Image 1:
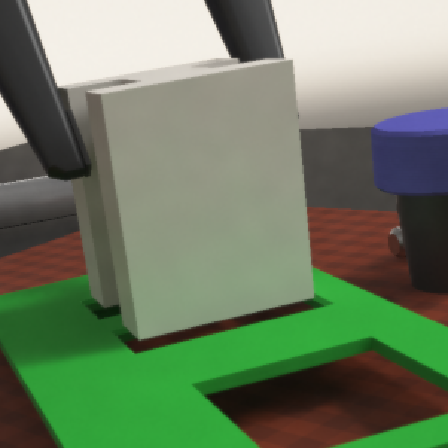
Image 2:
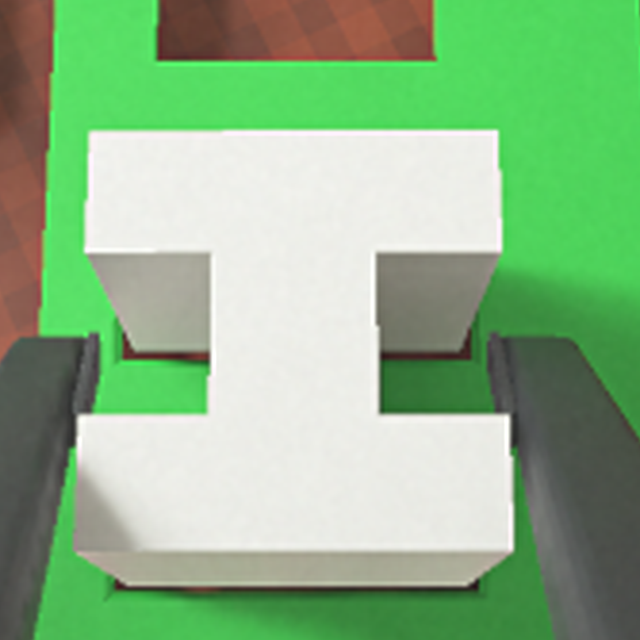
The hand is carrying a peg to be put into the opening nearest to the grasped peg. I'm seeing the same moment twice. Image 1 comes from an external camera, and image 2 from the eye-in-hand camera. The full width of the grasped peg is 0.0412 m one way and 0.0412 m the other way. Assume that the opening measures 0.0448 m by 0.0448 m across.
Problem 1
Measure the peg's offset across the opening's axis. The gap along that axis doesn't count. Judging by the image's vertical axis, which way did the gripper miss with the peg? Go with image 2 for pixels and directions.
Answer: Down
